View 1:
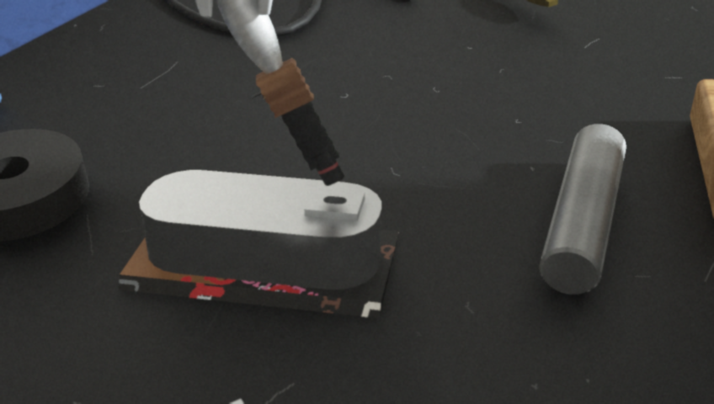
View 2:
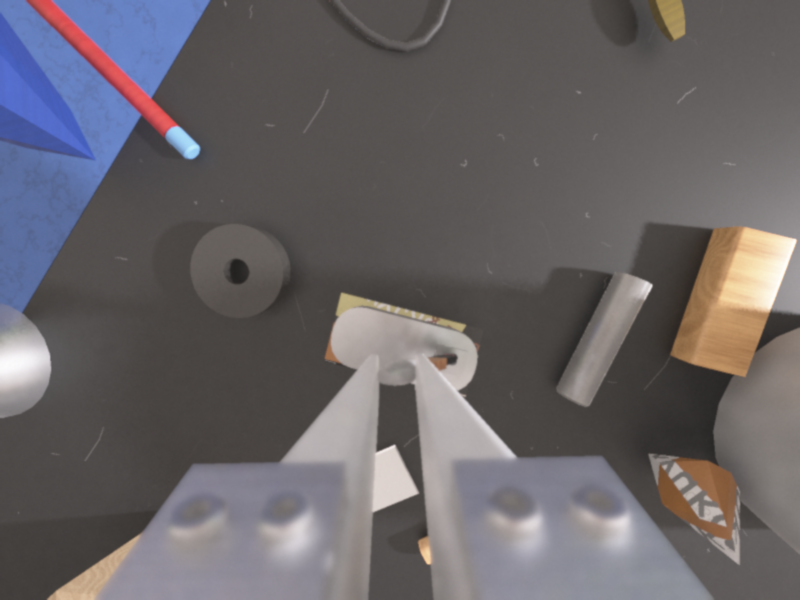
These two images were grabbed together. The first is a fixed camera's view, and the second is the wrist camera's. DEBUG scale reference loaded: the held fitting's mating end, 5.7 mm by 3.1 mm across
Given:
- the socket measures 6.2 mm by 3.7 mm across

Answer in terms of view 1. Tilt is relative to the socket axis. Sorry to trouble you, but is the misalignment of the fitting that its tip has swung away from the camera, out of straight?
No

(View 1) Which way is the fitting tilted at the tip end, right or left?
Right

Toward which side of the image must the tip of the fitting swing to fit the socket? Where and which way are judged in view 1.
Left

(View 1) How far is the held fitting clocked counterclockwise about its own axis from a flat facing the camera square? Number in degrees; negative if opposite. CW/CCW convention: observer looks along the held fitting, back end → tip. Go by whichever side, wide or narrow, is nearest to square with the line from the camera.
-9.8

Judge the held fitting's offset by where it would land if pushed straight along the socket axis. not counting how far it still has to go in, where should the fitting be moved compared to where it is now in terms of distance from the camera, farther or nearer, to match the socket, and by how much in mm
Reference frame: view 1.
nearer, 2.3 mm

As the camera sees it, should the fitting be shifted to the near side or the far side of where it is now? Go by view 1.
the near side

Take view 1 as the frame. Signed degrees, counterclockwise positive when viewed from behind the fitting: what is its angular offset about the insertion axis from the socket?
+15.2

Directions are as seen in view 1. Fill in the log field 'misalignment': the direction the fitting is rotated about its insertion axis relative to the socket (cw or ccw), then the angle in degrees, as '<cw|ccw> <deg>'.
ccw 15.2
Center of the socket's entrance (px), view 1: (335, 200)
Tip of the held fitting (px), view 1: (334, 180)
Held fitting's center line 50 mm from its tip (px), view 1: (241, 9)
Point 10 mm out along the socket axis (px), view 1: (334, 166)
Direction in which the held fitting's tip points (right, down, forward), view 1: [0.42, 0.79, 0.44]
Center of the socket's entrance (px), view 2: (449, 360)
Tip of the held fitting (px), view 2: (451, 357)
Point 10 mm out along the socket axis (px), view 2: (452, 365)
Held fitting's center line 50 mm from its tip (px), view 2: (401, 371)
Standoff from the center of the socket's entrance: 4.5 mm
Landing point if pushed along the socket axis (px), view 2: (450, 355)
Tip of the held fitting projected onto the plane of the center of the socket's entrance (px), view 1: (335, 195)

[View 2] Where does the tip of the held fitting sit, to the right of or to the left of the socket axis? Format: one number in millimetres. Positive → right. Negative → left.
0.2
